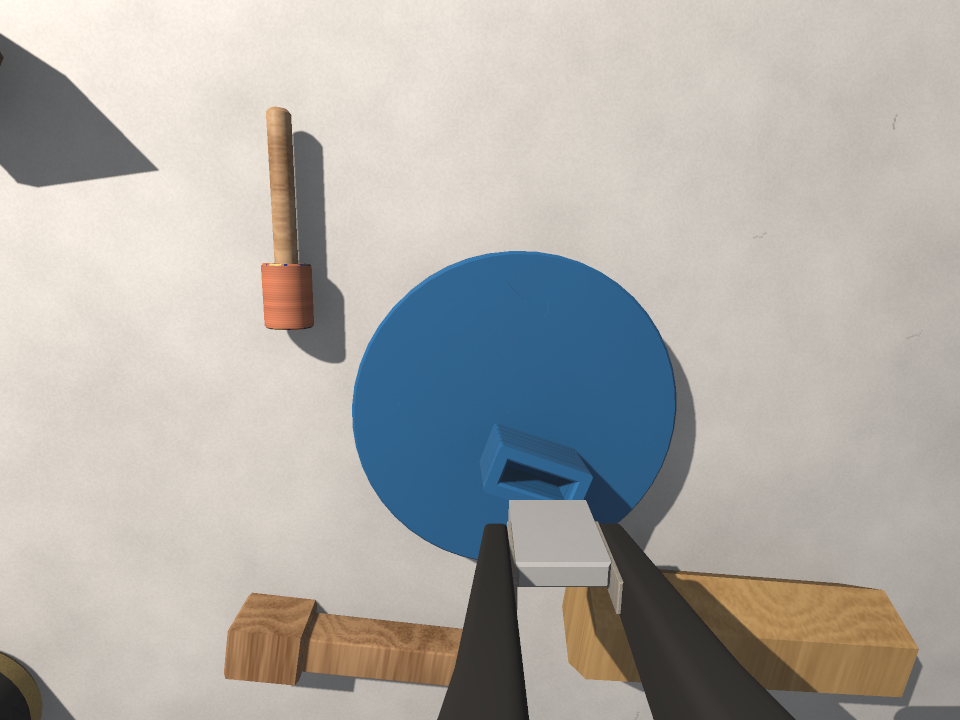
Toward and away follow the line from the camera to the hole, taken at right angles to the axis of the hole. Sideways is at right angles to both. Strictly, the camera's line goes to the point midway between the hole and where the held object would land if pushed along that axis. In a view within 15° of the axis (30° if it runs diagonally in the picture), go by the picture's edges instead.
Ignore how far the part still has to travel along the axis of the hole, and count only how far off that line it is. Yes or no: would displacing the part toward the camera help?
Yes

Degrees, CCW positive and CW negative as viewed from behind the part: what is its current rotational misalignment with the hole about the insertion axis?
20°

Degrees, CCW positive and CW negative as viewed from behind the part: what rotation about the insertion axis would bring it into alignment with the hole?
-20°

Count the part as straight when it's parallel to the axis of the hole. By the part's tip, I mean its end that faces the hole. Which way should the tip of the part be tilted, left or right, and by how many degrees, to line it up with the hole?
Left, 4 degrees
